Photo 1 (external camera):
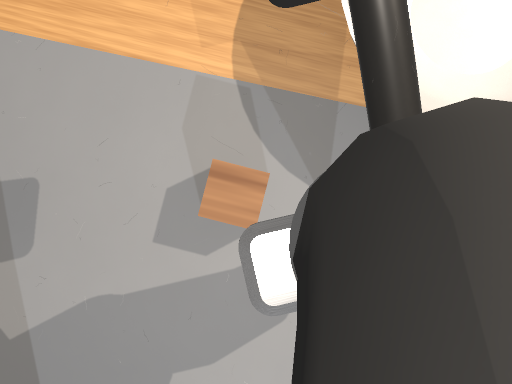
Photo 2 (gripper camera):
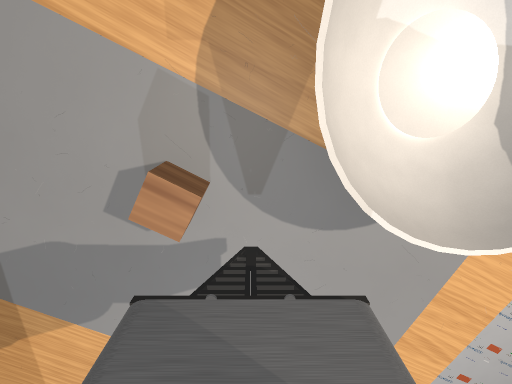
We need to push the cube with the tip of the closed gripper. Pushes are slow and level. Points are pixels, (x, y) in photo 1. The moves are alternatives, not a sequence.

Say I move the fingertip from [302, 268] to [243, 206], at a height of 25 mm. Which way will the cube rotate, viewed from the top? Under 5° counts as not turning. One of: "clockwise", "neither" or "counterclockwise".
clockwise

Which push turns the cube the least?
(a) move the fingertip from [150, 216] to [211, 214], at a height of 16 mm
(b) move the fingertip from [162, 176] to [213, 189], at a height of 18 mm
(b)
